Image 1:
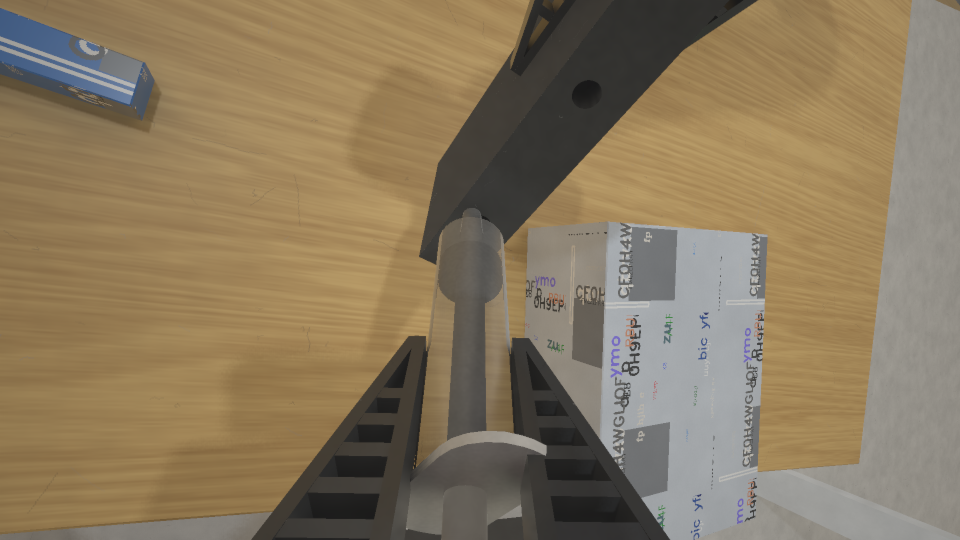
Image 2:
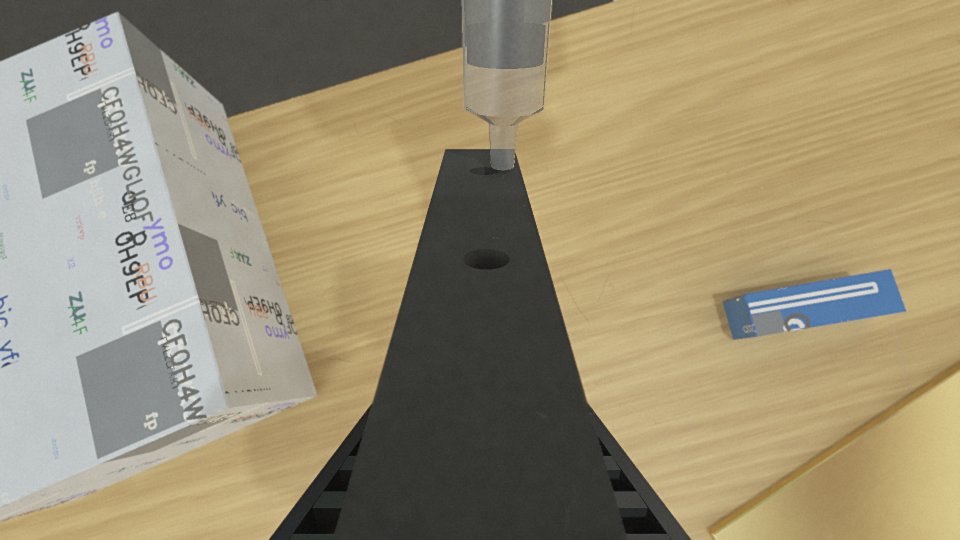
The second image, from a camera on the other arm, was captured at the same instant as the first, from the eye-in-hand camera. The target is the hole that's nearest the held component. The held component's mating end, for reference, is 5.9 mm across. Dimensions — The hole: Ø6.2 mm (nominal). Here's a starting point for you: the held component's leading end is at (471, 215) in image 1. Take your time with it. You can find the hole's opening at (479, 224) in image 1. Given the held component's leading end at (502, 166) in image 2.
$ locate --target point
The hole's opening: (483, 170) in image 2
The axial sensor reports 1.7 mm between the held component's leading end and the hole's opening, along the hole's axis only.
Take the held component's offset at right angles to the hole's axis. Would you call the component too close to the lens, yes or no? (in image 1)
Yes

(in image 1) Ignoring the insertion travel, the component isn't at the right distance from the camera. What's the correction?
Move it farther from the camera.

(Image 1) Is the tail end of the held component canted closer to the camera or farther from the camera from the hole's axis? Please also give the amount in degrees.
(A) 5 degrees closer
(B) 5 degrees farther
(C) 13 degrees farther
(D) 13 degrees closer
A

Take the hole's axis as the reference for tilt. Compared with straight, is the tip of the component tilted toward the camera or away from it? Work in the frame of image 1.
The tip is tilted 5° away from the camera.

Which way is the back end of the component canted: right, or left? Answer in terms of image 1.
It's canted right.

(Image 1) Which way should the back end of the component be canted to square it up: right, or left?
It should be canted left.

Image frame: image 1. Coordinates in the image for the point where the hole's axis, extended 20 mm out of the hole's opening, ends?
(474, 278)

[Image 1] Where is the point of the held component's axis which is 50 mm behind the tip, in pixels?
(468, 375)

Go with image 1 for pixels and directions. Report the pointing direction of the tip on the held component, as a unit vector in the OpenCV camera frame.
[0.00, -0.65, 0.76]

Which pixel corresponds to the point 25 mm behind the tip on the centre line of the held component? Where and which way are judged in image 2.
(505, 30)

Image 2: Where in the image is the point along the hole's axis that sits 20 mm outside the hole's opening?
(484, 68)

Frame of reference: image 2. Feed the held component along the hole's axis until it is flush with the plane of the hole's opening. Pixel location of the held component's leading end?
(502, 174)

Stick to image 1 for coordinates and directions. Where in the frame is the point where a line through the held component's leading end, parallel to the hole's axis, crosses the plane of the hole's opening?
(472, 211)
